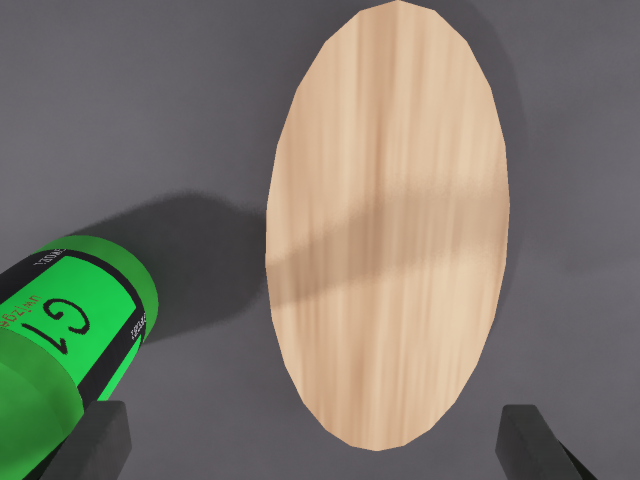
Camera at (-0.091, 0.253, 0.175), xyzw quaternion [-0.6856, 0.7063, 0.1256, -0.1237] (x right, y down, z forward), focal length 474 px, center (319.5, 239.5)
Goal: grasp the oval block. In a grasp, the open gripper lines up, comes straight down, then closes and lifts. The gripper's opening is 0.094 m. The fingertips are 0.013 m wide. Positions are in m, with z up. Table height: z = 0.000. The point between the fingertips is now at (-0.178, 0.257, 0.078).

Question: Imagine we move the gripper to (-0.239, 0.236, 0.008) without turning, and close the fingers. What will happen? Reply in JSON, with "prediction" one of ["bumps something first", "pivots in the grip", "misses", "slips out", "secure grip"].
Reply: {"prediction": "slips out"}

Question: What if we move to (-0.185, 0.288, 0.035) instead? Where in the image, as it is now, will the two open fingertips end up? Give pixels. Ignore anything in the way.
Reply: (89, 355) and (361, 357)

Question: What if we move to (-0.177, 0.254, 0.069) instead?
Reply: (152, 402) and (498, 405)
